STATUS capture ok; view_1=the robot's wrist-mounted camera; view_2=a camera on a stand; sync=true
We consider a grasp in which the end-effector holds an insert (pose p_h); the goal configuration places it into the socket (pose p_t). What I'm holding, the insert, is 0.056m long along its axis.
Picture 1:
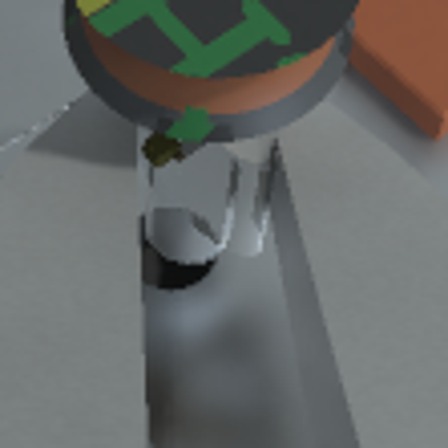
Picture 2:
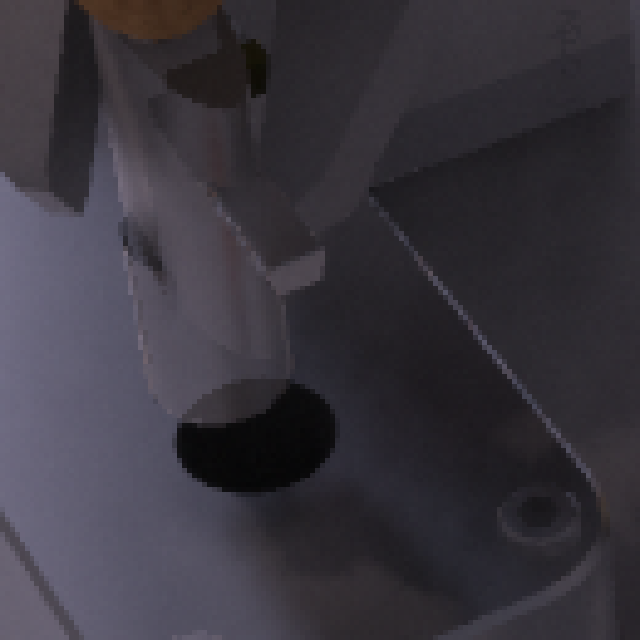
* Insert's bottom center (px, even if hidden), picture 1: (188, 227)
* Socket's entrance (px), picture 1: (170, 248)
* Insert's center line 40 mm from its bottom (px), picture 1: (206, 42)
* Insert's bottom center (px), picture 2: (220, 375)
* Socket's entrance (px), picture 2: (256, 435)
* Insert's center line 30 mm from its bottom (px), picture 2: (164, 29)
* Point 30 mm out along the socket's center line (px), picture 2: (205, 99)
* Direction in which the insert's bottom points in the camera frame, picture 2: [0.08, 0.69, 0.72]
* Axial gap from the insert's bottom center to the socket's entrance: 6 mm
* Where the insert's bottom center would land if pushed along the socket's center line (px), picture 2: (229, 433)
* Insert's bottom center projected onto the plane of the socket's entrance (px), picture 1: (186, 247)
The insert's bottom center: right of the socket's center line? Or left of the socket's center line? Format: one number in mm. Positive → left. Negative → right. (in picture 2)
2
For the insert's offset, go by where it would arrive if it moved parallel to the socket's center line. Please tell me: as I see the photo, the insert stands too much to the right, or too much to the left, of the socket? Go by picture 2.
Too much to the left
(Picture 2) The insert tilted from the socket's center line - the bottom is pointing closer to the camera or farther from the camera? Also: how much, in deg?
0 degrees
